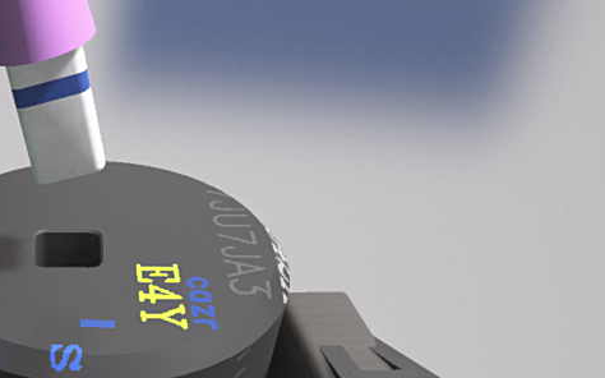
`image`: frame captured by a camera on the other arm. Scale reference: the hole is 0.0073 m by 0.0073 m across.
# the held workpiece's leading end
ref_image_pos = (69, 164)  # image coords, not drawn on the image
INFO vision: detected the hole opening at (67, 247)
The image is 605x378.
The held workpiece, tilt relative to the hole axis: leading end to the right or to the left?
Right
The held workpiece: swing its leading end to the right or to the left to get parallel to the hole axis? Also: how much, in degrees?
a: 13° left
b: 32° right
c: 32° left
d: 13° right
a
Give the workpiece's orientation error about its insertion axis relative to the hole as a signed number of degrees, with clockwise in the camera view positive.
-4°
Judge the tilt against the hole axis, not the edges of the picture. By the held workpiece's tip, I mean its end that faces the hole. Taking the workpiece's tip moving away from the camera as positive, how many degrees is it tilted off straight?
-4°
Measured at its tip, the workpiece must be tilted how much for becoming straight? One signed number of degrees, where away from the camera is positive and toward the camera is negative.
+4°
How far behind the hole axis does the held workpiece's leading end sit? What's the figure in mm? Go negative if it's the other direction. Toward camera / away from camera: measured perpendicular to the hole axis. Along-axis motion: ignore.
-2
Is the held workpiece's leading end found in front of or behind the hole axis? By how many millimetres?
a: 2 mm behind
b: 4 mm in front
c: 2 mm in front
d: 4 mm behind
c
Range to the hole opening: 8.3 cm
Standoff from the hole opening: 11 mm
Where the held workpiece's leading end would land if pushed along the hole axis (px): (67, 256)
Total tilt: 14°
